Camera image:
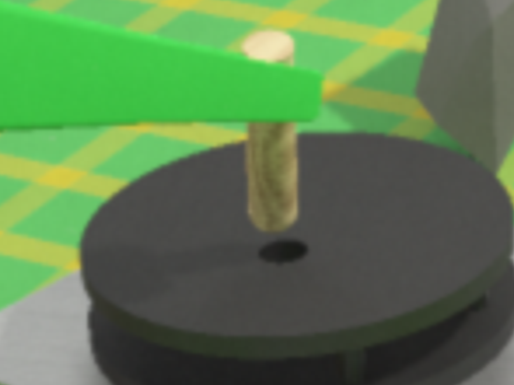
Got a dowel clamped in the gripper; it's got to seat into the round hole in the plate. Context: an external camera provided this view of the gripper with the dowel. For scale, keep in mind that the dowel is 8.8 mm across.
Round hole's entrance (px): [283, 251]
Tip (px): [273, 226]
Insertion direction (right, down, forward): [0.07, 0.91, 0.41]
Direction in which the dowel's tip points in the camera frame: [-0.01, 0.80, 0.61]
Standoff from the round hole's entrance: 4.6 mm
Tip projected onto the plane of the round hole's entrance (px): [275, 249]
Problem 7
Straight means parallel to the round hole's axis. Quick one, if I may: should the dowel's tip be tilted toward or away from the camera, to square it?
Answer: Toward
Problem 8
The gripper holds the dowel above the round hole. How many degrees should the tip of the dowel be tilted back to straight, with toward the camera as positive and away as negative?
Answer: +14°
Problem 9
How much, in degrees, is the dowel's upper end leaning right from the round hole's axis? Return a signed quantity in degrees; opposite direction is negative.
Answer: 3
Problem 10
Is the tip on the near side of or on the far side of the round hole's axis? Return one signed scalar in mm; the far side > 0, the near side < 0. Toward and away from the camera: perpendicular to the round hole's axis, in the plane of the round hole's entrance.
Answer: 1.2
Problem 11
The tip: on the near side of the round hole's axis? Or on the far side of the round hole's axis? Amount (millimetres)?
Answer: Far side, 1.2 mm
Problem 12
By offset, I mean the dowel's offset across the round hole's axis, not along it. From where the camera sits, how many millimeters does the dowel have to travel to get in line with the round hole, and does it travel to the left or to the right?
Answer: 1.3 mm, to the right
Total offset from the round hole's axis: 1.8 mm
